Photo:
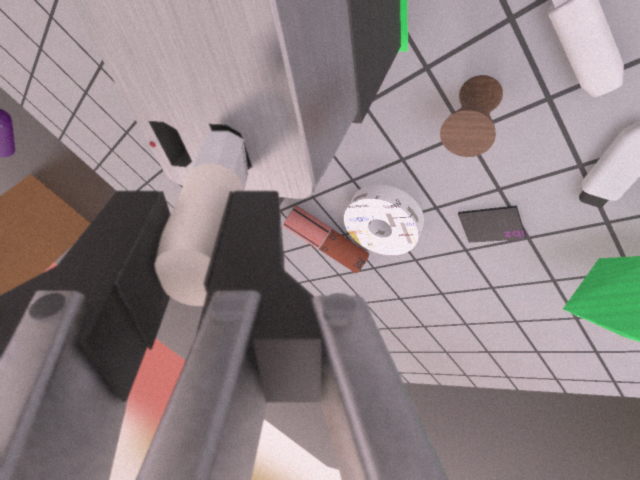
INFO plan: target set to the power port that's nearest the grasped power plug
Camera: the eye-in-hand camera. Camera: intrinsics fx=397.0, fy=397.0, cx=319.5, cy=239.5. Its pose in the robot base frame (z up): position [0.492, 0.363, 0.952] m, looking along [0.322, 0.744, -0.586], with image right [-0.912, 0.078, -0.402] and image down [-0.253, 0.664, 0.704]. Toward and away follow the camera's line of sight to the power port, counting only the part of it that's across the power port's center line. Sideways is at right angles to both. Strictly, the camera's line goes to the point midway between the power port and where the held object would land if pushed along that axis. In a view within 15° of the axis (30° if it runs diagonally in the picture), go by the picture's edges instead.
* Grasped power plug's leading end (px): [229, 156]
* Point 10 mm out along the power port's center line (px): [214, 171]
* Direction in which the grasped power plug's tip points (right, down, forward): [0.00, -0.68, 0.74]
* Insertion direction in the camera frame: [0.34, -0.72, 0.61]
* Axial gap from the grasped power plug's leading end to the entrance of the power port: 2 mm
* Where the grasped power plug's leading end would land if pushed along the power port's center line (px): [233, 152]
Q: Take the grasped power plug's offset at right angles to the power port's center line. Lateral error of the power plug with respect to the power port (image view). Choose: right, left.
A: Right
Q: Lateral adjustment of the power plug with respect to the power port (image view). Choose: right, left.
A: Left
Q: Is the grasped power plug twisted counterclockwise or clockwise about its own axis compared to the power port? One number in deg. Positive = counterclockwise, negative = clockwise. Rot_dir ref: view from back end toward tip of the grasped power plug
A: -9
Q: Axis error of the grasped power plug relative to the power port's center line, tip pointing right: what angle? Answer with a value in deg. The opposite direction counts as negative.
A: -11
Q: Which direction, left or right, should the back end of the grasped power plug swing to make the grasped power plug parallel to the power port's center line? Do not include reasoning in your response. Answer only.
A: Left
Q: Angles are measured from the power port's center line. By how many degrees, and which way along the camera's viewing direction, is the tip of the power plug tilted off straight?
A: 18° away from the camera
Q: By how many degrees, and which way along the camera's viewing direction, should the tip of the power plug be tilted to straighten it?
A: 18° toward the camera
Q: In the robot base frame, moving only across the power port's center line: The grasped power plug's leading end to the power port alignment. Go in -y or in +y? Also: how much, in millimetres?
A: -y, 1 mm
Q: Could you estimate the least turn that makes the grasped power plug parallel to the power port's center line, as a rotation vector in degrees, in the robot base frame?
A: [-5, 20, 0]
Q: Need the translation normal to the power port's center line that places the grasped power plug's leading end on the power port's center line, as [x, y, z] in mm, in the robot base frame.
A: [0.1, -0.9, 0.0]
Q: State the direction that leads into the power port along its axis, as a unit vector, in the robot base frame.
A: [0.07, 0.01, -1.00]
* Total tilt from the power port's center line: 21°
